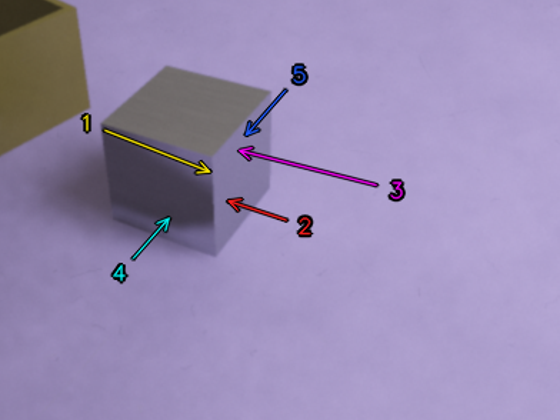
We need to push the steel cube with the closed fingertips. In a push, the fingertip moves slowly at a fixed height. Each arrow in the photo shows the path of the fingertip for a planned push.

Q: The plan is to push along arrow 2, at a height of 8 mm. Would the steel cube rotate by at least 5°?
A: No.
